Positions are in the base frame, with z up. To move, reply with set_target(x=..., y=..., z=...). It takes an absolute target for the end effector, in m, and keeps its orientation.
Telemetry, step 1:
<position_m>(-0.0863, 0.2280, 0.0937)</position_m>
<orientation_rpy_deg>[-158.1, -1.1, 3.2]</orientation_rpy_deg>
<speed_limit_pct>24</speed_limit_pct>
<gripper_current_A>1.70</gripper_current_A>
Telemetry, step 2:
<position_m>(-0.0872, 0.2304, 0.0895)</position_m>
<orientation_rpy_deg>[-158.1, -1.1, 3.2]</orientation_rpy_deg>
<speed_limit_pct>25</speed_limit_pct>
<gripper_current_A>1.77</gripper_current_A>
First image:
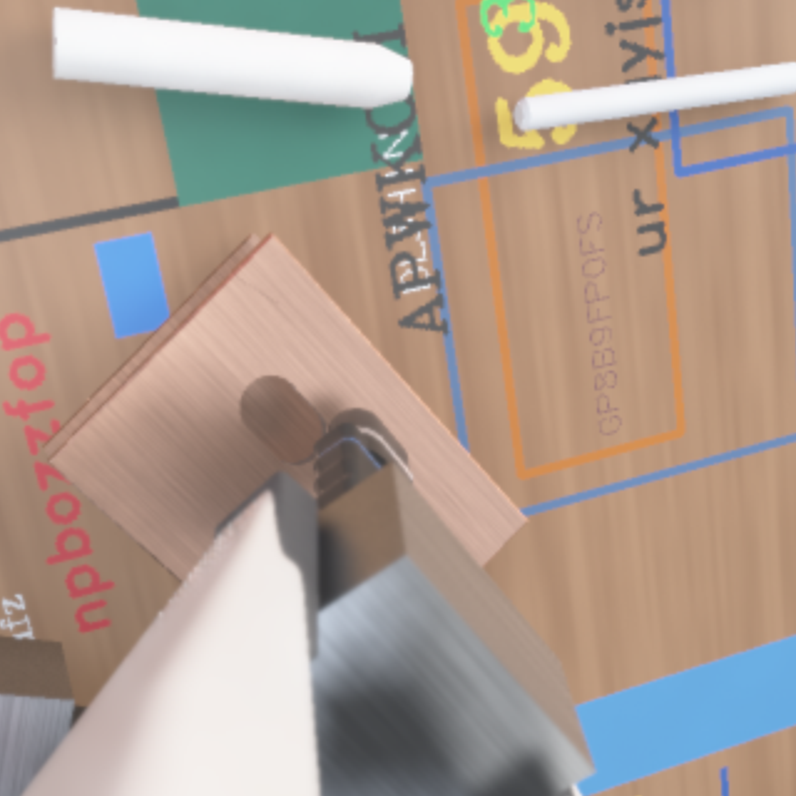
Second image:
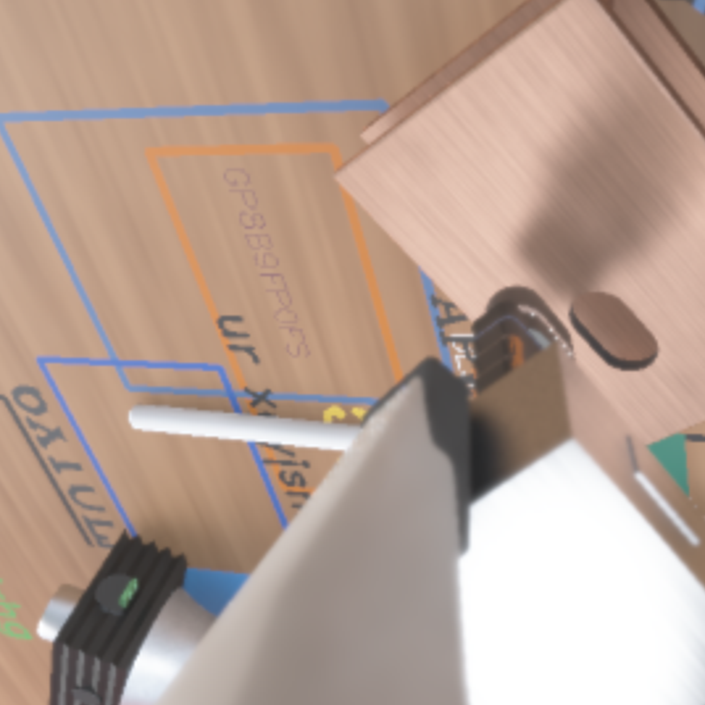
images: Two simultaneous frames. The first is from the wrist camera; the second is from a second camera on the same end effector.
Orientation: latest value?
[-158.1, -1.1, 3.2]
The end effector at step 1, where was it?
(-0.0863, 0.2280, 0.0937)
